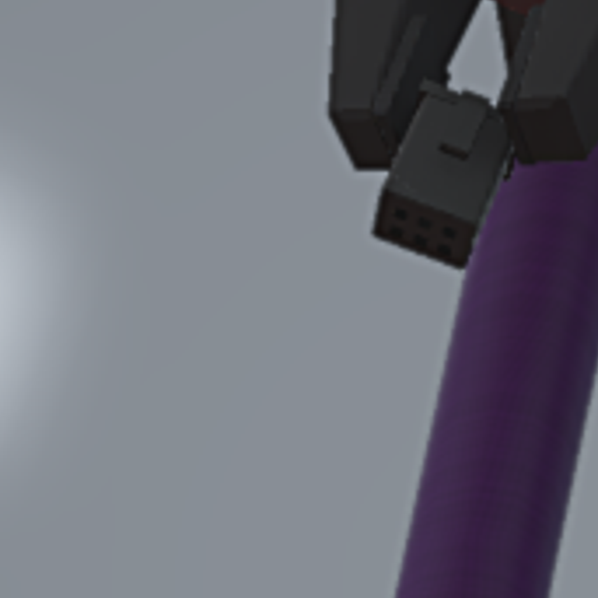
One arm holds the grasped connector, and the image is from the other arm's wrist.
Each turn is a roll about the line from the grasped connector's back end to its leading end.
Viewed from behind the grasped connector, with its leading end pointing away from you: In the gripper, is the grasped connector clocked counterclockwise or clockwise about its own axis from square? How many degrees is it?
30° counterclockwise

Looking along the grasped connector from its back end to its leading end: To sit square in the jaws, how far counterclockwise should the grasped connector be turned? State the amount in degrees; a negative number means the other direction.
-30

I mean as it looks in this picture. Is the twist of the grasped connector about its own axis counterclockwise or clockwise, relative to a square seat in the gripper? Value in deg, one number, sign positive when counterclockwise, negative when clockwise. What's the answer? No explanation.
-30
